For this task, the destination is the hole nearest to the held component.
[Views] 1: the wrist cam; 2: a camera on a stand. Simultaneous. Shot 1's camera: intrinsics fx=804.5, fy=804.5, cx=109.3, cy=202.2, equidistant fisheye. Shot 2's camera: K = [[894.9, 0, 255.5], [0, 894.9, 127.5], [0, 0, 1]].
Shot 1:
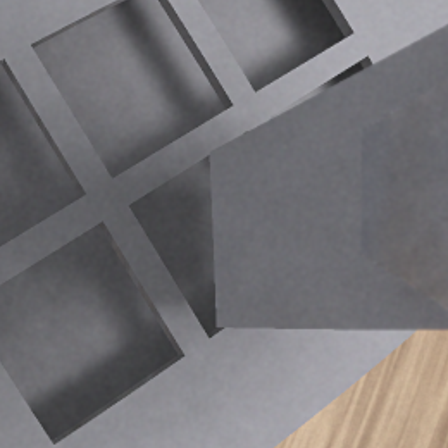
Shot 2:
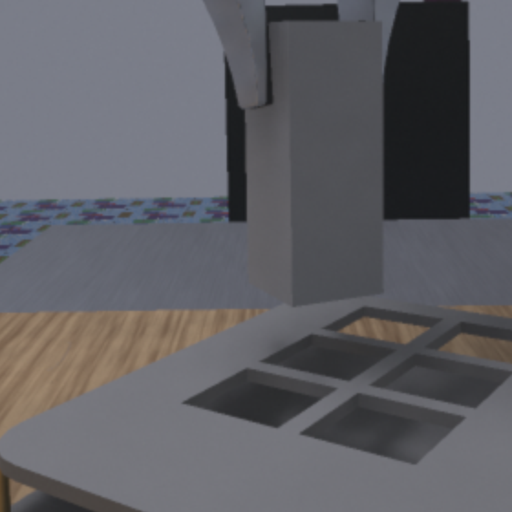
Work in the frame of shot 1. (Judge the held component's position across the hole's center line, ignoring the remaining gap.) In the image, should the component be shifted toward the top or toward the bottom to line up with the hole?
Toward the top
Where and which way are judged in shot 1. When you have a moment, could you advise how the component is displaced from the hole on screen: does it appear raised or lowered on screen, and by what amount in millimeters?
Lowered, 3.9 mm
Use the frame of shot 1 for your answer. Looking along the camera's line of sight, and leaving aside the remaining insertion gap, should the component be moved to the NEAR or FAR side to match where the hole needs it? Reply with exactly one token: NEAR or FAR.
NEAR
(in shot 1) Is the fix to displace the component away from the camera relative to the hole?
No
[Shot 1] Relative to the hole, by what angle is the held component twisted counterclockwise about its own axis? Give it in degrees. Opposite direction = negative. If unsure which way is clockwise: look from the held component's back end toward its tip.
-31
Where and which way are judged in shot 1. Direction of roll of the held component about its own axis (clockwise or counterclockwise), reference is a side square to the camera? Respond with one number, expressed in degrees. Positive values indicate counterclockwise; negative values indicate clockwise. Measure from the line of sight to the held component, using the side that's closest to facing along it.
-10
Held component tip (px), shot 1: [291, 238]
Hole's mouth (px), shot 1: [230, 232]
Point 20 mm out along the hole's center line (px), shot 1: [271, 221]
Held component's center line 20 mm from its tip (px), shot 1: [345, 226]
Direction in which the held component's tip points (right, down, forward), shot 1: [-0.25, 0.14, 0.96]
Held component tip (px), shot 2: [314, 287]
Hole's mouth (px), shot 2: [328, 355]
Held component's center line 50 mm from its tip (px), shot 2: [312, 132]
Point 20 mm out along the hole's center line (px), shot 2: [327, 294]
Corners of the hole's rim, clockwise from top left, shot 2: [258, 361], [311, 333], [397, 349], [349, 381]
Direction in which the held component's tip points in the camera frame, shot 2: [0.02, 1.00, 0.09]
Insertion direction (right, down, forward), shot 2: [0.02, 1.00, 0.09]
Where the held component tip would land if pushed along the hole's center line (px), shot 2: [315, 354]
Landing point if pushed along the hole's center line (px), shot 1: [244, 247]
